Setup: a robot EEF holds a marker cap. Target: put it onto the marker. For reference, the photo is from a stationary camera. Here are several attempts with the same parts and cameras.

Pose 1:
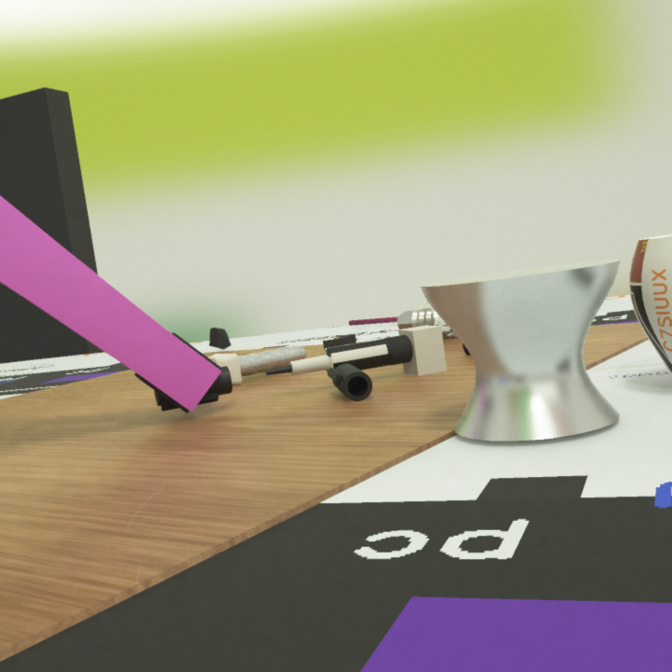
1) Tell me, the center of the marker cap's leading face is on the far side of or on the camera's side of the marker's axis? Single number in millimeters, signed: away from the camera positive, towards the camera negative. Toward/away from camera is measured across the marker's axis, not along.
0.0
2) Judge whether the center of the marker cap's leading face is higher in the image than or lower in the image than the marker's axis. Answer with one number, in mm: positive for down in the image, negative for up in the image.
0.0
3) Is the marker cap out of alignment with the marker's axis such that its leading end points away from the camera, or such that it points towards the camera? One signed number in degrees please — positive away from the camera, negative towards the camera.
0

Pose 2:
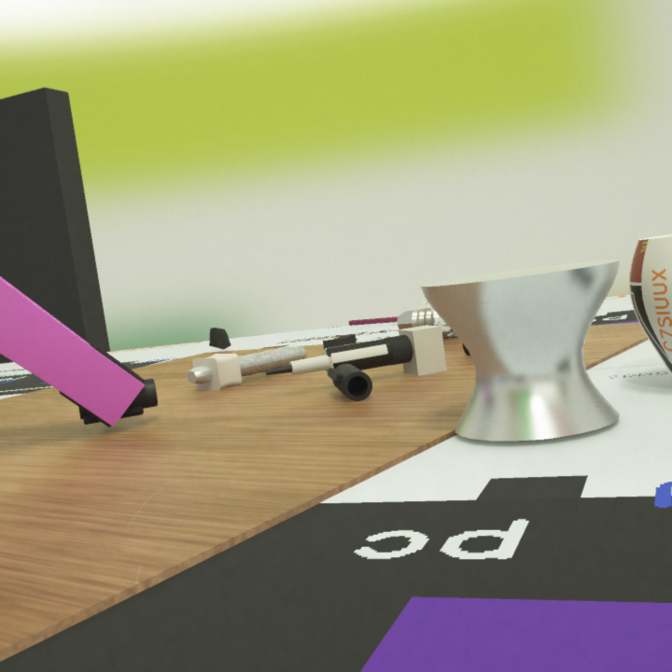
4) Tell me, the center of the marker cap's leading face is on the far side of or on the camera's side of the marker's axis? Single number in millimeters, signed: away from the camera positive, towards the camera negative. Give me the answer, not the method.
1.7
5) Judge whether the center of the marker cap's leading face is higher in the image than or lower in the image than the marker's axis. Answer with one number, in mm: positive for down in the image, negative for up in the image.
-0.1
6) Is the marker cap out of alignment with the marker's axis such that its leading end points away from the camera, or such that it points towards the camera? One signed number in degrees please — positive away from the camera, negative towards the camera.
-1

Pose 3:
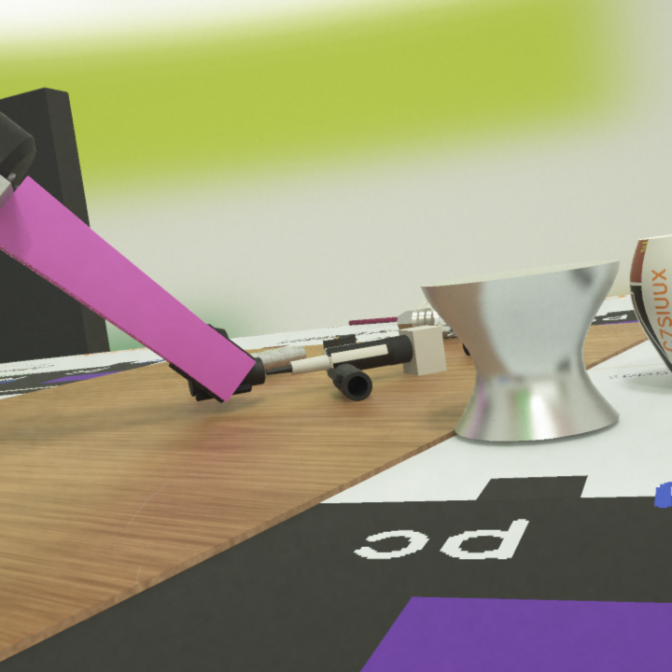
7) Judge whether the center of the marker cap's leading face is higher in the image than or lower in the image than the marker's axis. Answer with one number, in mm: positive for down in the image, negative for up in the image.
-1.4
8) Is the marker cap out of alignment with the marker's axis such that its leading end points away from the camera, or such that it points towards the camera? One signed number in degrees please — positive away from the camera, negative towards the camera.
0

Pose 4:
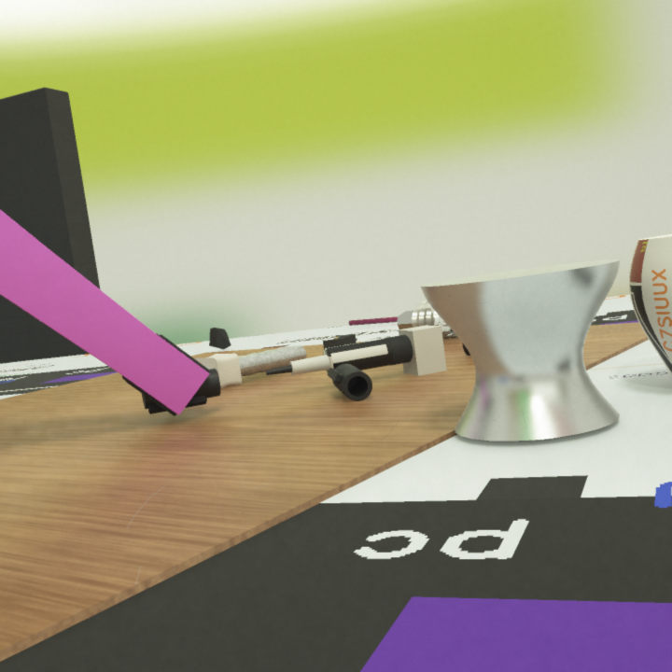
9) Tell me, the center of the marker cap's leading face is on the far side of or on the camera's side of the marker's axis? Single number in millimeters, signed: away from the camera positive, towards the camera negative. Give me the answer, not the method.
-3.1
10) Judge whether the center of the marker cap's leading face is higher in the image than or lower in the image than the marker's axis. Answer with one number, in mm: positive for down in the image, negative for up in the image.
0.2
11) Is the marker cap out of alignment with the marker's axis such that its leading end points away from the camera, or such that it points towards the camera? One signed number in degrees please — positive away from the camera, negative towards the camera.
0

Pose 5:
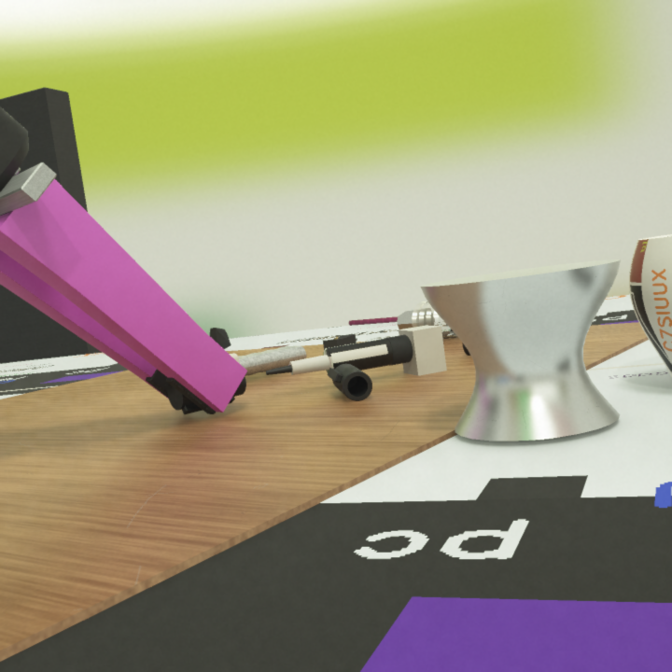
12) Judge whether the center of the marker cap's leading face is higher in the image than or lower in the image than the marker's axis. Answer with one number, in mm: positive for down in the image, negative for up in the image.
1.4
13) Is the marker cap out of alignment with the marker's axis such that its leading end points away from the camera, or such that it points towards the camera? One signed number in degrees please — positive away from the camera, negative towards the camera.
22

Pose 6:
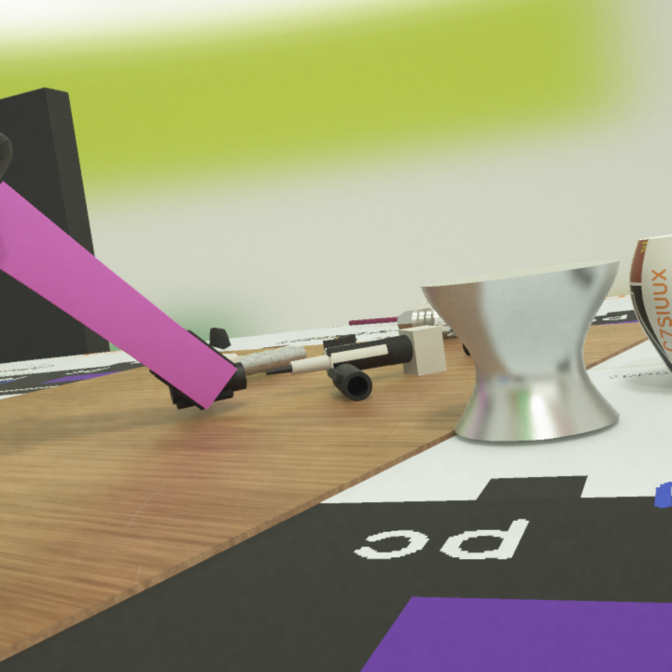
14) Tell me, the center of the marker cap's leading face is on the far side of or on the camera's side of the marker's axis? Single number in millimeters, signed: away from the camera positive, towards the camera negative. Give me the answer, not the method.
-2.4
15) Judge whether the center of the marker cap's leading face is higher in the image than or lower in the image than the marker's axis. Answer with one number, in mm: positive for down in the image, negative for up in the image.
-0.7
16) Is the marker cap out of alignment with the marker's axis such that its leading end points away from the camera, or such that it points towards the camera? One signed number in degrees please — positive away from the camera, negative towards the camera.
-2

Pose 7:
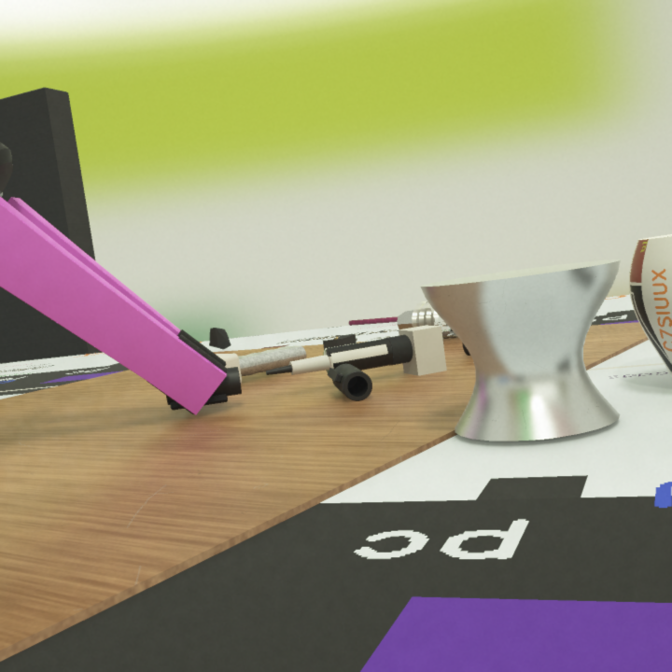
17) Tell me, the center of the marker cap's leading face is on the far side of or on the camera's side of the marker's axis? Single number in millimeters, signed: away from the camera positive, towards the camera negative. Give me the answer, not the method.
-1.3
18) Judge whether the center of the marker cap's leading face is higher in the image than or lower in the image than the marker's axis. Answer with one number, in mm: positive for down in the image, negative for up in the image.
1.1
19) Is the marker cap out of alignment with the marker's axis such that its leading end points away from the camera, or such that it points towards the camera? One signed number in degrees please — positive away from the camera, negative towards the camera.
-10

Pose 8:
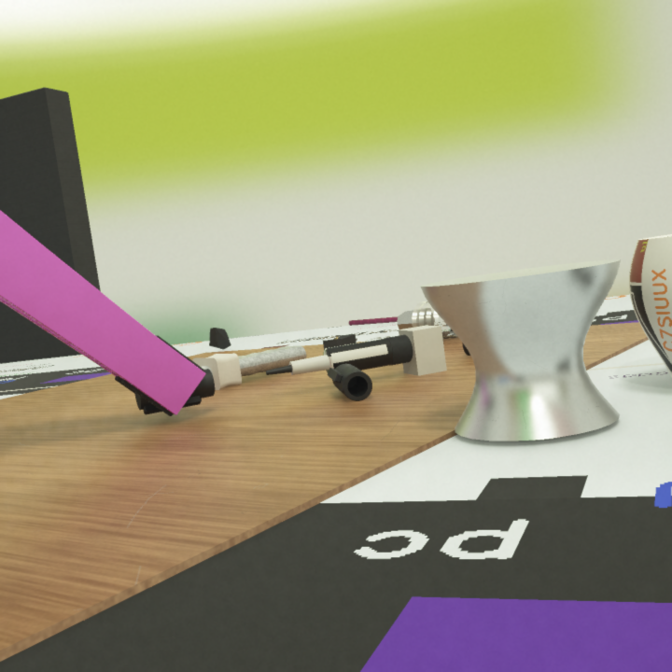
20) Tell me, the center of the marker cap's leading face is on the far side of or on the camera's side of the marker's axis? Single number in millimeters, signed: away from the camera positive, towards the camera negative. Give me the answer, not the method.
0.3
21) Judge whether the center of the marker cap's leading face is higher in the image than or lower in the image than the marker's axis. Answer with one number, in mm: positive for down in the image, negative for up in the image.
-0.1
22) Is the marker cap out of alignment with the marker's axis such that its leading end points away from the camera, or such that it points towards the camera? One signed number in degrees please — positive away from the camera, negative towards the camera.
5
